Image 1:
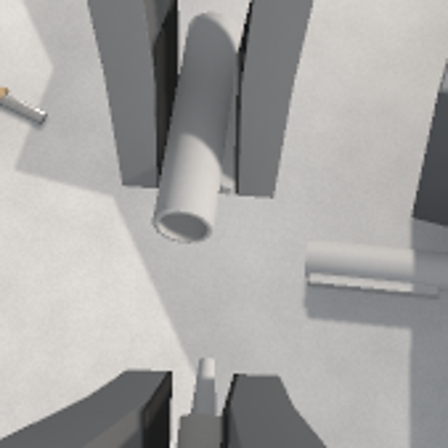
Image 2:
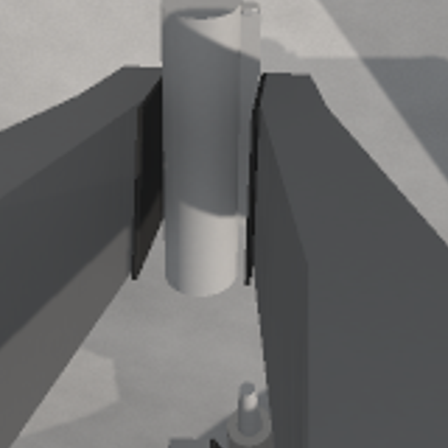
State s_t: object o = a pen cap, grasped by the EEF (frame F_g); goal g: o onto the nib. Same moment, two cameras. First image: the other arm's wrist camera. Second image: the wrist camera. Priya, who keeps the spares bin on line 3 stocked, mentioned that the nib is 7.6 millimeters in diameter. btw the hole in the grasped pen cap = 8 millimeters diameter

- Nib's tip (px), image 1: (207, 360)
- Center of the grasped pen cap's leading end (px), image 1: (182, 227)
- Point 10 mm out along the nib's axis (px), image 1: (211, 297)
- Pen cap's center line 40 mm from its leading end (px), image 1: (213, 41)
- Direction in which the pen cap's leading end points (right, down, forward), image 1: [-0.10, 0.85, -0.52]
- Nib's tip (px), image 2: (247, 388)
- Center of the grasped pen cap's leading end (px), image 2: (201, 273)
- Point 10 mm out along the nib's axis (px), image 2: (243, 345)
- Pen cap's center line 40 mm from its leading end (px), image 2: (201, 15)
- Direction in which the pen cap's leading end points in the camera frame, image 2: [-0.04, 0.91, 0.42]
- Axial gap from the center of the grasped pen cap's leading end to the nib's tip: 22.5 mm
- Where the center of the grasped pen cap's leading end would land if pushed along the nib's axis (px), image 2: (211, 374)
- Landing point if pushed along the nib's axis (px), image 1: (171, 363)
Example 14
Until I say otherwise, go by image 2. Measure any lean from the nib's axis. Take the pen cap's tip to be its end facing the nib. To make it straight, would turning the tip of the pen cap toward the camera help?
No
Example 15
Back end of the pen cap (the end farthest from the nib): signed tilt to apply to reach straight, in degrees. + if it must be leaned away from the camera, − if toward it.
-8°
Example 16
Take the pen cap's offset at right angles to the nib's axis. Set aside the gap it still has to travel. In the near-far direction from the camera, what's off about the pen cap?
It's too far from the camera.
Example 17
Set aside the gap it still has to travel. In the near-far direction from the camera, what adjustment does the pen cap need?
Move it nearer the camera.
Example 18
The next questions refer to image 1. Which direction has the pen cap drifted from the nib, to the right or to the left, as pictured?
It has drifted to the left.
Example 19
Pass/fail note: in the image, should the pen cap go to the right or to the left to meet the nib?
To the right
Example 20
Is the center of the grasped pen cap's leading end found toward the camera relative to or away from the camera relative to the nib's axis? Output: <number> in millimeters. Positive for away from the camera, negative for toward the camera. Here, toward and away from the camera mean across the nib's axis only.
2.8
